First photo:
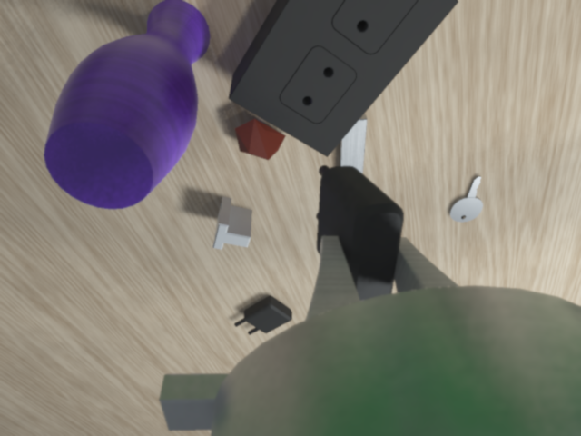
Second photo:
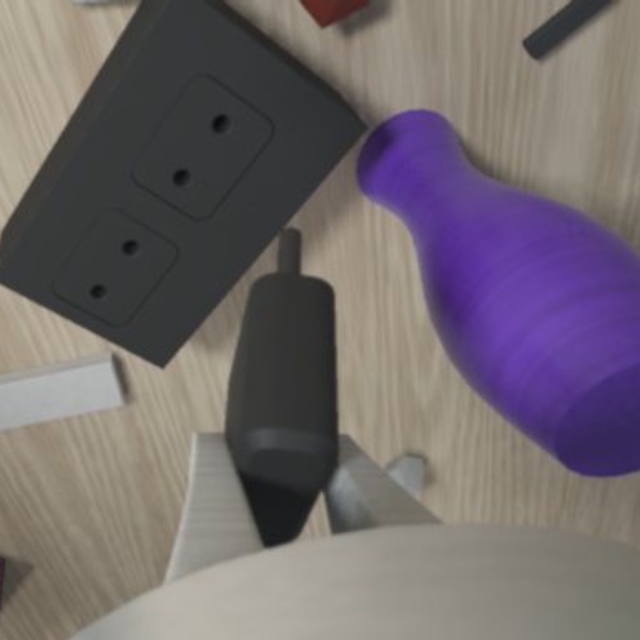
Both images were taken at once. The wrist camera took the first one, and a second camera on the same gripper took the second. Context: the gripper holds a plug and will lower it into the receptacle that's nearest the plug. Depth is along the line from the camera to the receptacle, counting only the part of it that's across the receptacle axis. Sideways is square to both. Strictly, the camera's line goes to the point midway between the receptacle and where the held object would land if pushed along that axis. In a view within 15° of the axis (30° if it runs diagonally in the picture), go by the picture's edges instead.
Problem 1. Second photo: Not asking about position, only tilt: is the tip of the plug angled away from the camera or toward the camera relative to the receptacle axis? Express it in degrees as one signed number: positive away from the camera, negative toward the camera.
-9

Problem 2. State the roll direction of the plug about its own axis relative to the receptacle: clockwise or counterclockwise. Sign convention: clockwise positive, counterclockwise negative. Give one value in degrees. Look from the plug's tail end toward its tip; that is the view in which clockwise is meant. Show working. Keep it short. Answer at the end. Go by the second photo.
Across its tip, its midline runs from [269, 270] to [290, 273]
Matched to the receptacle, that would run from [272, 266] to [288, 276]
So it's rolled about 31° counterclockwise
=> -31

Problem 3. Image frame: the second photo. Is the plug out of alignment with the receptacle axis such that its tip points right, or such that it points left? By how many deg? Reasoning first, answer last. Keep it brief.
Tip at [280, 271]
50 mm back along its center line: [271, 490]
If it were straight, that would be at [349, 441]
The difference has a component of 90.7 px left
At about 6.71 px/mm, that's 90.7 / 6.71 = 13.5 mm
Its tail end leans asin(13.5 / 50) = 16° that way, so its tip points right
=> Right, 16°

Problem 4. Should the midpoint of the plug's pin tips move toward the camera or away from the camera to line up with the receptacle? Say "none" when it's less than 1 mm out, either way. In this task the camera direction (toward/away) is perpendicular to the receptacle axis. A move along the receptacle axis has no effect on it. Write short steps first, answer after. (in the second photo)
The second photo: tip at [280, 271], receptacle at [201, 152]
The first photo: tip at [322, 193], receptacle at [317, 87]
Let g be the gap along the axis, d the offset away from the second photo's camera, and s the offset to the right in the second photo
s ≈ 7.6 mm
In the second photo it looks 26.6 mm out along the axis: 0.37 g + 0.93 d - 0.04 s = 26.6
In the first photo it looks 39.0 mm out along the axis: 0.39 g - 0.91 d + 0.14 s = 39.0
Solving: g = 85.4 mm, d = -5.1 mm
=> Away

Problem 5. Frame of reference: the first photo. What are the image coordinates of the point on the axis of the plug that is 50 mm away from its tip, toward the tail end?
[373, 259]

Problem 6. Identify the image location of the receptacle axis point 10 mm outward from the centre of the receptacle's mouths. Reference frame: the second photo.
[205, 165]

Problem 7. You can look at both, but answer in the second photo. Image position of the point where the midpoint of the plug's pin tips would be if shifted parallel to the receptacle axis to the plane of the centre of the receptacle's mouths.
[220, 125]

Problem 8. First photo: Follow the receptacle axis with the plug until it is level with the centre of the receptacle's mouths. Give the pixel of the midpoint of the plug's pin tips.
[307, 100]

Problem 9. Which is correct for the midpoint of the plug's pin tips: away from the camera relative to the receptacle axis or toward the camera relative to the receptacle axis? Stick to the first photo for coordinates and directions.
Away
